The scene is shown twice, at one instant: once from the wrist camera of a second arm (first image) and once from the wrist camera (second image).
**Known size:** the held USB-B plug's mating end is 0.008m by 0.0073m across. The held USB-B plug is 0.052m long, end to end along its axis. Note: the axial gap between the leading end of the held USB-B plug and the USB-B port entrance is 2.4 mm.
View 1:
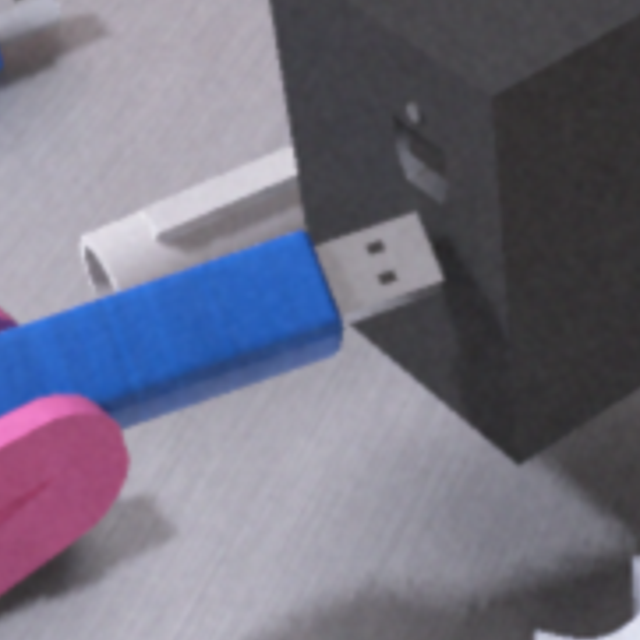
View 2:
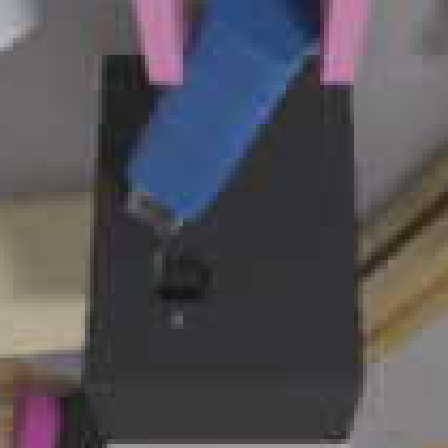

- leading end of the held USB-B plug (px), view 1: [429, 255]
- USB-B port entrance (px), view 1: [421, 162]
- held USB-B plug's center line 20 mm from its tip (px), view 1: [252, 316]
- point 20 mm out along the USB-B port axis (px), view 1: [266, 249]
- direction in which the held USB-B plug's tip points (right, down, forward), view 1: [0.94, -0.33, 0.12]
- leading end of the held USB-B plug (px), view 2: [158, 207]
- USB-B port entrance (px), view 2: [178, 275]
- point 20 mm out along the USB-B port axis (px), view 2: [170, 219]
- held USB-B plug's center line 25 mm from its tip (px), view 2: [205, 123]
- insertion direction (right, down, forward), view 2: [0.00, 0.48, 0.88]
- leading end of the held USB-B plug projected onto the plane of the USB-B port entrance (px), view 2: [159, 214]
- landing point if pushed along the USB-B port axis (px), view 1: [446, 245]
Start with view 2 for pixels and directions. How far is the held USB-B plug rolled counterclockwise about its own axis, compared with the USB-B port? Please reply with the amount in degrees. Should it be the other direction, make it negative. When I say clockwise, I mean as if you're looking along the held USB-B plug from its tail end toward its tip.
-32
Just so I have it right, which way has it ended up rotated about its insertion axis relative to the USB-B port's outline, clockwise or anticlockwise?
Clockwise
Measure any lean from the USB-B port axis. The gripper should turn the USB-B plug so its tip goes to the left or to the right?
So the tip goes to the right.
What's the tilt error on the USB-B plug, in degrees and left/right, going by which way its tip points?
18° left
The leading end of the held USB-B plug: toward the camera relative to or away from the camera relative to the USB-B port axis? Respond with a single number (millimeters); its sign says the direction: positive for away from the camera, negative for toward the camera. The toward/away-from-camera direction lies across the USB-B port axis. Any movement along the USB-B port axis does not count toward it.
10.0
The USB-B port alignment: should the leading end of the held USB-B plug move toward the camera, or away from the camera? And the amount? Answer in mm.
10.0 mm toward
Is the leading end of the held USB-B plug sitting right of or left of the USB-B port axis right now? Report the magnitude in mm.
1.4 mm left
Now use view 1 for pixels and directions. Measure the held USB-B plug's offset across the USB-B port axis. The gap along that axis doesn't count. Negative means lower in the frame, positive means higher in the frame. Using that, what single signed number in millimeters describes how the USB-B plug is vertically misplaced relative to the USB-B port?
-9.0 mm
